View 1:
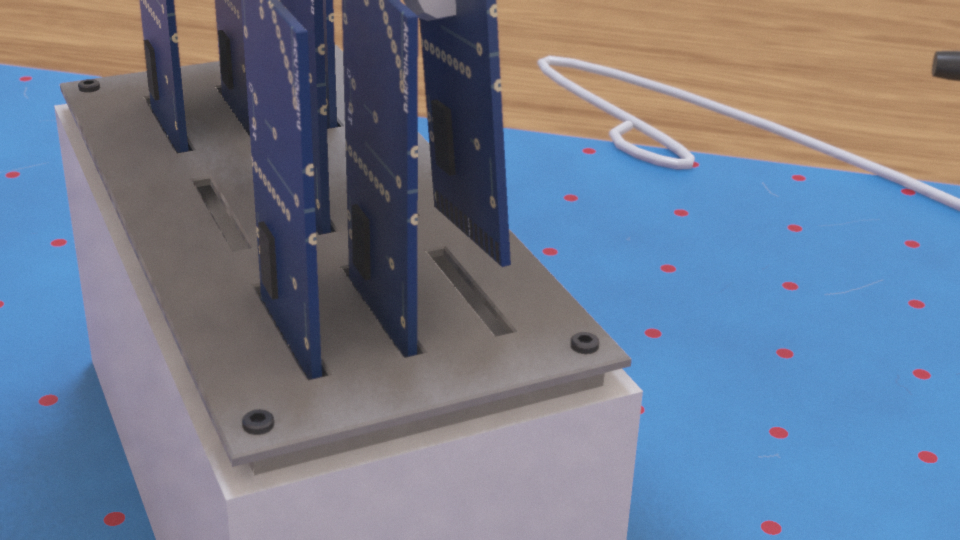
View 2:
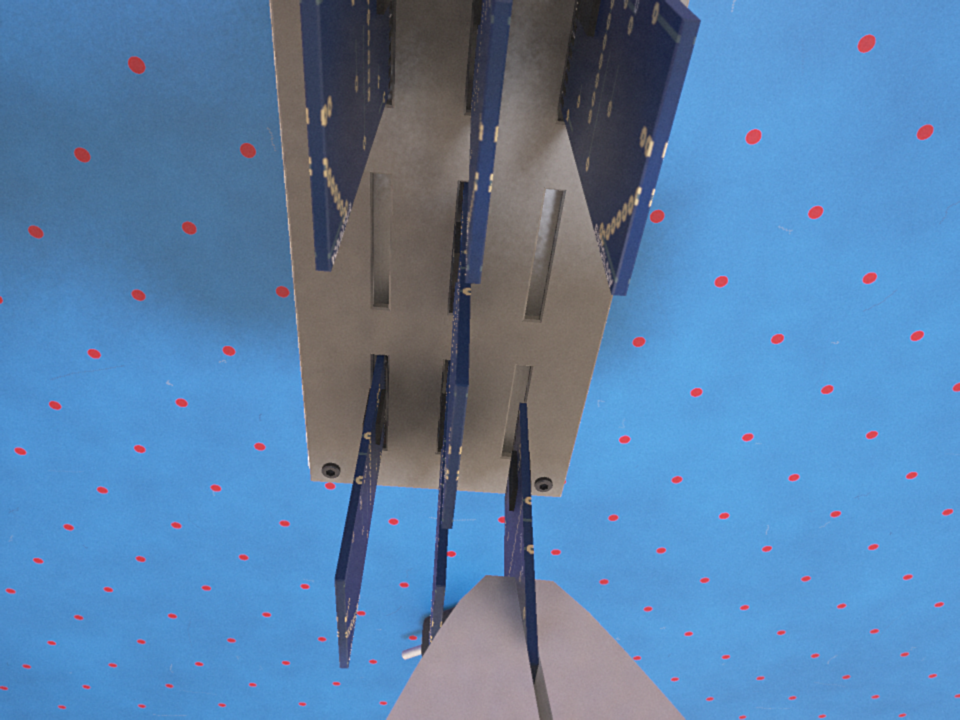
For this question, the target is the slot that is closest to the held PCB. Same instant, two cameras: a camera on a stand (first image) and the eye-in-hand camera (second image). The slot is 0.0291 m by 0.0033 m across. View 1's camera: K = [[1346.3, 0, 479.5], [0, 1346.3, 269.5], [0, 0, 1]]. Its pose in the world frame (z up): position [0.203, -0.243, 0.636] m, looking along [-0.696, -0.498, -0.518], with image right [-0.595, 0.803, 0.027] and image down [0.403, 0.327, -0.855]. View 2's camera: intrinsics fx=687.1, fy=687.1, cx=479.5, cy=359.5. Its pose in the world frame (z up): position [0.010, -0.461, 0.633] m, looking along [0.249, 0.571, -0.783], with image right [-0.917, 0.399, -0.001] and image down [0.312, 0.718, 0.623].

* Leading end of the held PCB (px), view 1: [470, 235]
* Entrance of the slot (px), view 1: [468, 288]
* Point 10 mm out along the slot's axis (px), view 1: [469, 237]
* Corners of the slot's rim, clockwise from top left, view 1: [426, 250], [443, 246], [514, 330], [496, 335]
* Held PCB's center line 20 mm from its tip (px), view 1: [462, 120]
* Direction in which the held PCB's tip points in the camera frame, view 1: [0.06, 0.90, 0.44]
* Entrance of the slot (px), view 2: [515, 414]
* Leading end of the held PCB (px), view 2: [515, 452]
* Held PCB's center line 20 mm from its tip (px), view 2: [516, 517]
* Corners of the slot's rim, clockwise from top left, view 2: [516, 366], [531, 367], [514, 458], [501, 457]
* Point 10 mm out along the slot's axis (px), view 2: [517, 445]
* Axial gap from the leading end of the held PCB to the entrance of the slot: 11 mm
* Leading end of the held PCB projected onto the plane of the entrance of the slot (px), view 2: [513, 418]
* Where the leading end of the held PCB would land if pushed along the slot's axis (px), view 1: [469, 292]
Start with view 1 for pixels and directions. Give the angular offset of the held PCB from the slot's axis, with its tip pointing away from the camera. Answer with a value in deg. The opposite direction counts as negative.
-5
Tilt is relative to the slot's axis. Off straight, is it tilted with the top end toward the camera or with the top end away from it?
Top away
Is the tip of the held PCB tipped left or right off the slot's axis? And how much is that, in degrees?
5° right
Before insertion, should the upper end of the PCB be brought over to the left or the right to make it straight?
right
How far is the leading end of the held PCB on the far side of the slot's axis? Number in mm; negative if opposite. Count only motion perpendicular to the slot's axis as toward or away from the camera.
-1
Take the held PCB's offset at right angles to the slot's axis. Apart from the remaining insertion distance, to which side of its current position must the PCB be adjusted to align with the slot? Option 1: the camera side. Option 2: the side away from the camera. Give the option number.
2
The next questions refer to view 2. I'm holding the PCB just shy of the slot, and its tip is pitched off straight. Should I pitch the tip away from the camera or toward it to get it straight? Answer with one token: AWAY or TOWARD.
TOWARD
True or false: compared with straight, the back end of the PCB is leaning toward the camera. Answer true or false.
true
